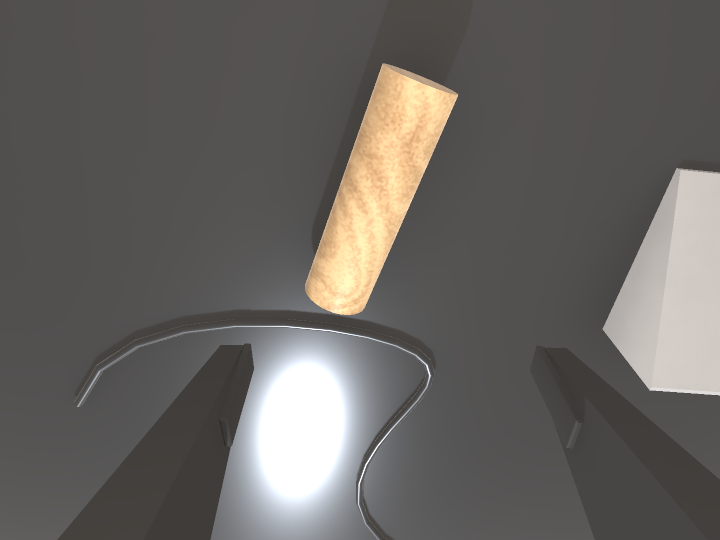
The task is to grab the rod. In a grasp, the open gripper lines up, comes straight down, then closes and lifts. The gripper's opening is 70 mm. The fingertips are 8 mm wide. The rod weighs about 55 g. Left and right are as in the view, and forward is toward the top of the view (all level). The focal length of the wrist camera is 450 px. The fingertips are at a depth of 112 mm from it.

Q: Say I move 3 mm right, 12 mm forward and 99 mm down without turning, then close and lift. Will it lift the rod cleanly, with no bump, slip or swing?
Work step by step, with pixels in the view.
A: Open fingertips: (303, 179) and (467, 181)
Their height above the table: 25 mm
Way in: clear.
The fingers overlap it by 8 mm from their tips.
They meet a corner or a slope.
That's too steep for friction to hold.
Answer: No.
